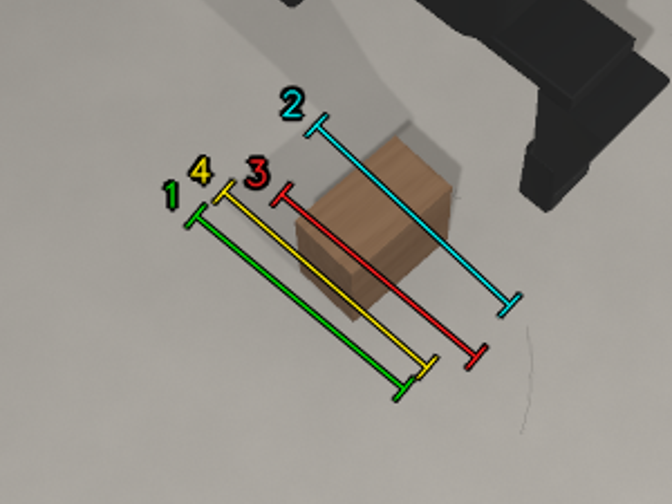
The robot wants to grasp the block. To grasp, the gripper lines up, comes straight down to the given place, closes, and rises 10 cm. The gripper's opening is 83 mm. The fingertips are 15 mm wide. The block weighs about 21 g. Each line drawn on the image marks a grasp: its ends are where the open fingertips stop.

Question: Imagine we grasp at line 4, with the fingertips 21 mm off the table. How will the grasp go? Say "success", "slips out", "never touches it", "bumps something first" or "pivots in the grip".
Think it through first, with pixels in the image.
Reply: Open fingertips: [223, 191] and [427, 367]
Way in: clear.
The fingers overlap it by 15 mm from their tips.
Width at the pads: 23 mm
Once gripped, the pads press on it head-on.
Weight: about 21 g
Center of mass: [374, 230], 19 mm horizontally from the middle of where it's gripped
The pads can hold that.
Answer: success
